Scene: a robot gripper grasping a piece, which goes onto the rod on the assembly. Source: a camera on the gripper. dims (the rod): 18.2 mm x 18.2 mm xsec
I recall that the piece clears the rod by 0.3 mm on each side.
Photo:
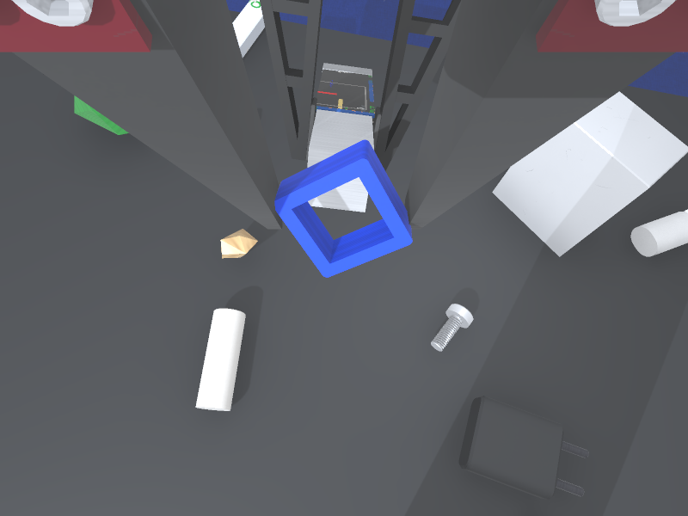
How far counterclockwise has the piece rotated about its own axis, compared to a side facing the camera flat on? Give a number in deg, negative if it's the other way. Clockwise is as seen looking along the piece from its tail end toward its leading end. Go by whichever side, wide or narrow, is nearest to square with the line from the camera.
36
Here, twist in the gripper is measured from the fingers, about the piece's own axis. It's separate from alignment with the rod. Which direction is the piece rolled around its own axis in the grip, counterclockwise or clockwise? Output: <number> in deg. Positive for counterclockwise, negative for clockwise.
29
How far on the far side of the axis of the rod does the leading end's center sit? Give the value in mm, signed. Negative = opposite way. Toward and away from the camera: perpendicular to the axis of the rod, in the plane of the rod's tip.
0
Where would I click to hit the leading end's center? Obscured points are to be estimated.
[346, 200]
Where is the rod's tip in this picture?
[338, 181]
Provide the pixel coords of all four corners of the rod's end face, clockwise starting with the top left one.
[308, 148], [374, 156], [365, 212], [304, 205]
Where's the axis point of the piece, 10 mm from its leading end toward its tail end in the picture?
[343, 220]
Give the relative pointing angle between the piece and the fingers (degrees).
50
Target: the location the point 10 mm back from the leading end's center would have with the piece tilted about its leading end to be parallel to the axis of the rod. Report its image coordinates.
[345, 220]
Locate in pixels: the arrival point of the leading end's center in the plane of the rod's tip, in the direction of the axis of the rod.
[347, 182]
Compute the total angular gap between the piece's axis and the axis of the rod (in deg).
3
